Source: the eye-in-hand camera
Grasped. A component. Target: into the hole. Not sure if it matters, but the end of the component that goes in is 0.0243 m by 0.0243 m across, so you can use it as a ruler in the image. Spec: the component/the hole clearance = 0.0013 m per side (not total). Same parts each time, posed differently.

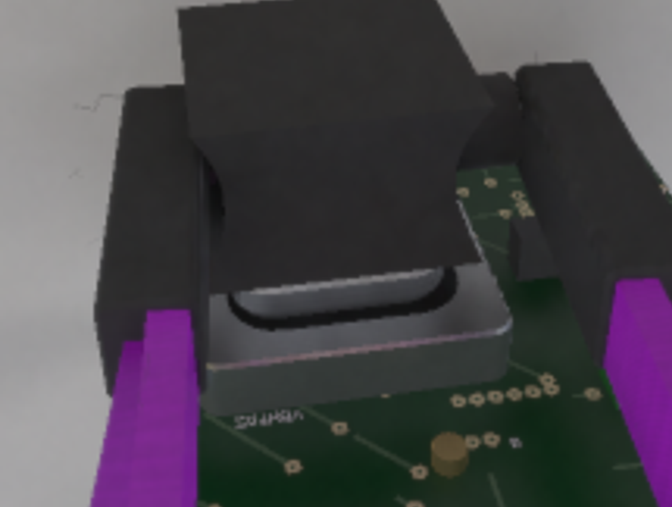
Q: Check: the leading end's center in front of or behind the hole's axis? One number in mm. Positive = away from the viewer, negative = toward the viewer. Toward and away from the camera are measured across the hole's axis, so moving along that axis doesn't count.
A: 0.0
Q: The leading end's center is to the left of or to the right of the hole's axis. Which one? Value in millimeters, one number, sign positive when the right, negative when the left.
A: -0.7
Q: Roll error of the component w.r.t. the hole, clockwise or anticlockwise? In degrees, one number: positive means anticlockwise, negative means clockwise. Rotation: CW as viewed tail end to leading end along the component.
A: 0.0
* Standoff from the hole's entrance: 0.2 mm

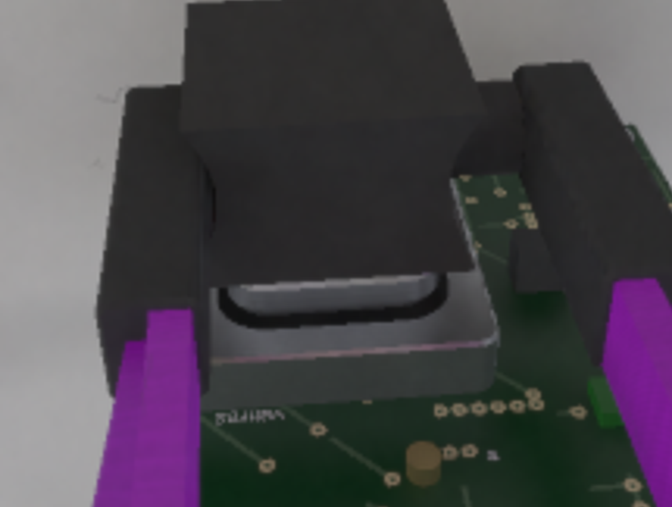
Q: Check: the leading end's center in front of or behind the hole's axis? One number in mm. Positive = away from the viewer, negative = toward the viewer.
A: 0.0
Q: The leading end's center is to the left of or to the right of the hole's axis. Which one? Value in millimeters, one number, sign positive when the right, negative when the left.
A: 0.0
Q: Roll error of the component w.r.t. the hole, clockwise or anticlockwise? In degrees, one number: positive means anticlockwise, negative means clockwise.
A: 0.0
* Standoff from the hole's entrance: 0.4 mm

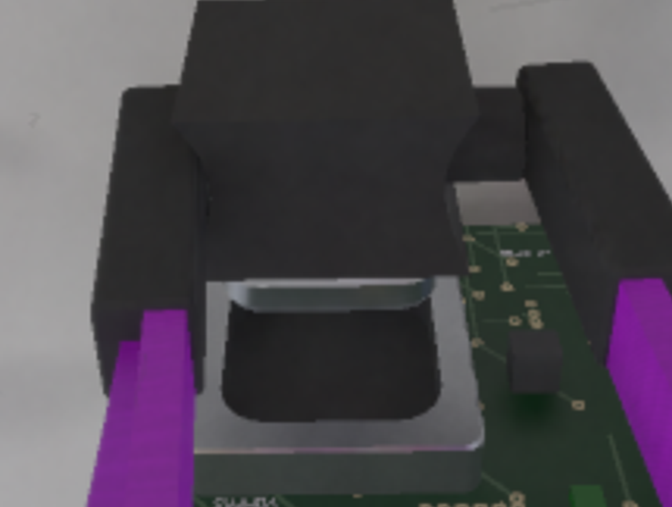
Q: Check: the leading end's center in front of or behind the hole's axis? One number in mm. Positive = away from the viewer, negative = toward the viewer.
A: 0.0
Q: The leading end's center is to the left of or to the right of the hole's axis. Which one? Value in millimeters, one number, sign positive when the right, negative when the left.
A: +0.3
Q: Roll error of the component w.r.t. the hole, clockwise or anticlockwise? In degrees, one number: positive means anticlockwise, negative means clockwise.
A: 0.0
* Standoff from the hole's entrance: 15.3 mm

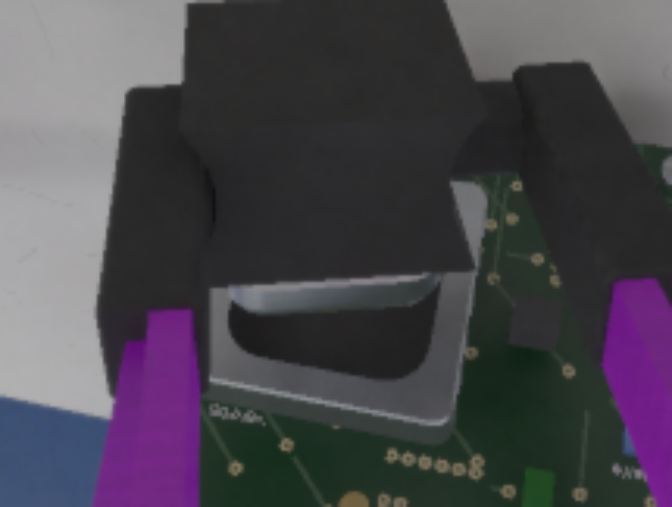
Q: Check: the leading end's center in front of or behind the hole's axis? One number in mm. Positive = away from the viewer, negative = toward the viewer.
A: -3.7
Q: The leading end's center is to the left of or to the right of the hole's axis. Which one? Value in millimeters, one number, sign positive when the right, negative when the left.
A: -1.1
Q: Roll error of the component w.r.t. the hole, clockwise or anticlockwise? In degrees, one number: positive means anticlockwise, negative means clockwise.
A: +18.3
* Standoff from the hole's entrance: 15.4 mm

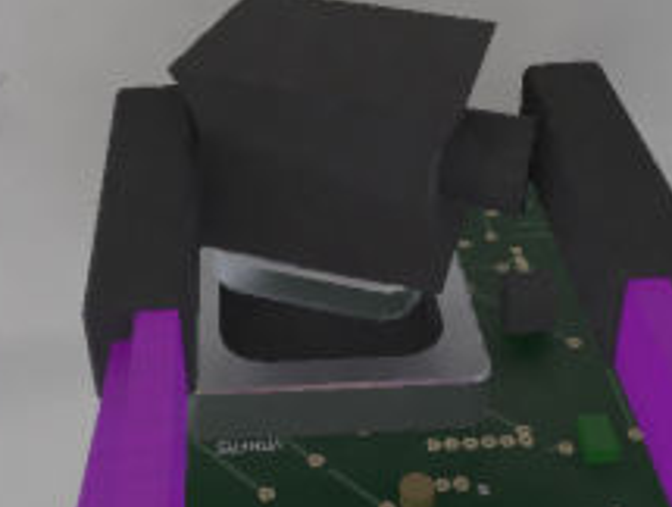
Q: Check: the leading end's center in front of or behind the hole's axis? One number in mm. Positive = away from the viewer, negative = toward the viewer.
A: -3.8
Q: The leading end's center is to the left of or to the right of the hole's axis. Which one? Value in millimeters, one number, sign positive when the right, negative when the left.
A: +0.4
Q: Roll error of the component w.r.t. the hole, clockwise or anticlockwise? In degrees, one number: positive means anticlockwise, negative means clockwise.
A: -19.9
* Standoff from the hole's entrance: 8.1 mm

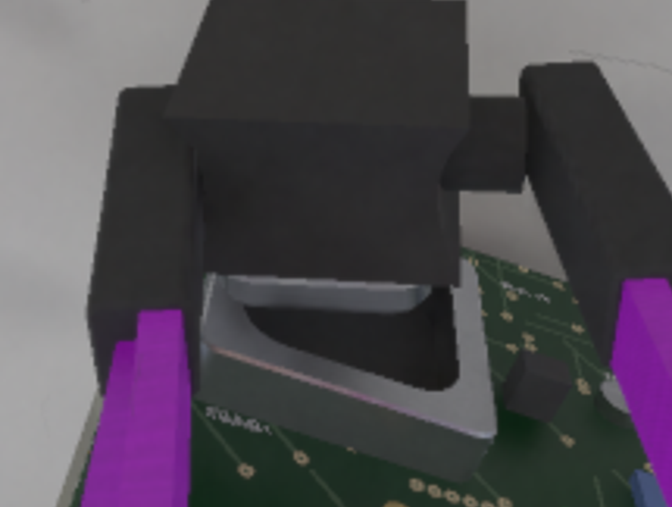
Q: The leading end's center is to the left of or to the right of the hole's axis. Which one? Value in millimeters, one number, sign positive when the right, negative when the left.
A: -5.1
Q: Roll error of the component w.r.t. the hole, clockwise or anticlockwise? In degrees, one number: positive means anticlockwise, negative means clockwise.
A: -1.5
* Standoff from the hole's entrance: 5.8 mm

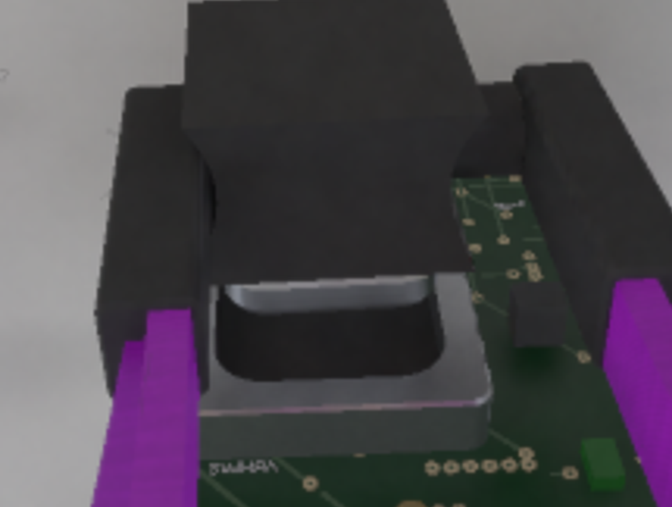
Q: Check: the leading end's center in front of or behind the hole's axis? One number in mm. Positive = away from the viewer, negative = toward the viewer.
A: +2.4
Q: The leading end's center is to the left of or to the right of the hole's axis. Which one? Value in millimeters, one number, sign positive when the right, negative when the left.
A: +0.1
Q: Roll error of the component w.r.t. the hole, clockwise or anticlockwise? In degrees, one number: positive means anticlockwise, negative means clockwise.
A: +2.1
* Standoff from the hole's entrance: 6.2 mm

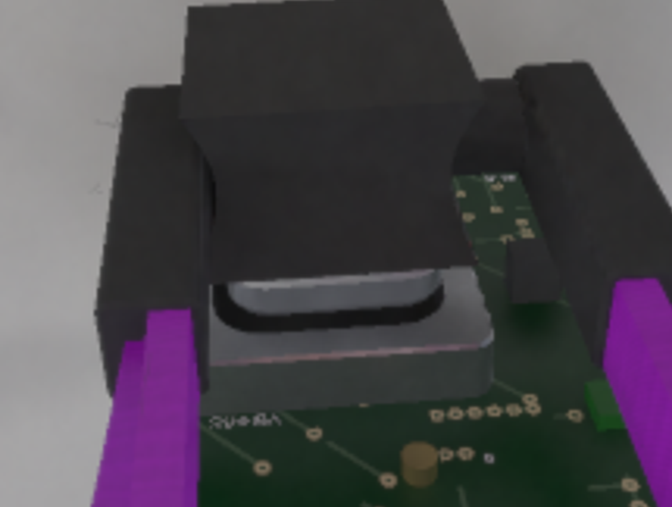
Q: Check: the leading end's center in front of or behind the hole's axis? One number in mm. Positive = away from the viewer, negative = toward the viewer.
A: -1.0
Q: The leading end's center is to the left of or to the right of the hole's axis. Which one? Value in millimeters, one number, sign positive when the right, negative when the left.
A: +0.7
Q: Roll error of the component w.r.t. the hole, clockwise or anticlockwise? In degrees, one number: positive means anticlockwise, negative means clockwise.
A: 0.0
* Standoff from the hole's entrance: 1.9 mm
